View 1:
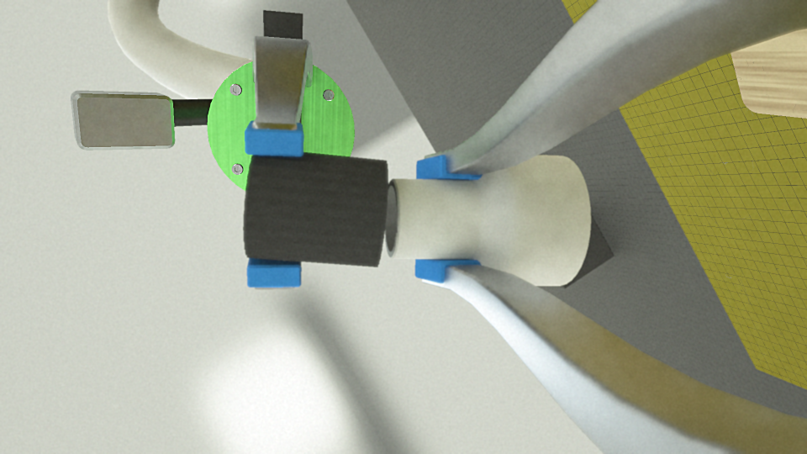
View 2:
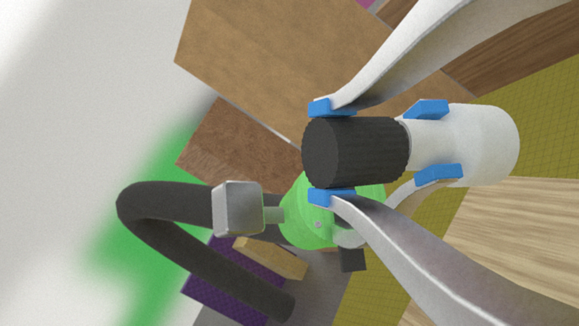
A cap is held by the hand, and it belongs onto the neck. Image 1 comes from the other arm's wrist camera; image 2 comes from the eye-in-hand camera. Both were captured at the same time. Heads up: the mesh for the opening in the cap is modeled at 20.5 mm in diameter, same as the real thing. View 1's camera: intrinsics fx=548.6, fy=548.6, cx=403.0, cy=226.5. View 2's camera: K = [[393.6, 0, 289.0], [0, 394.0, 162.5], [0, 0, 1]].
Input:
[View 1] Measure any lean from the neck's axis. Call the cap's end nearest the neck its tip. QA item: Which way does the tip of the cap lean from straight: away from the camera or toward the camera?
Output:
The tip leans 4° toward the camera.
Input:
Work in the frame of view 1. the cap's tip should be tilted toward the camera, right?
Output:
no
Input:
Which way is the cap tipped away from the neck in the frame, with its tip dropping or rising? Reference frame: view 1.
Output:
dropping
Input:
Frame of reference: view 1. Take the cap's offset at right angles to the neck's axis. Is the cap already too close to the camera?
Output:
Yes
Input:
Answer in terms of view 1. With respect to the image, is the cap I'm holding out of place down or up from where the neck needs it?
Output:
up
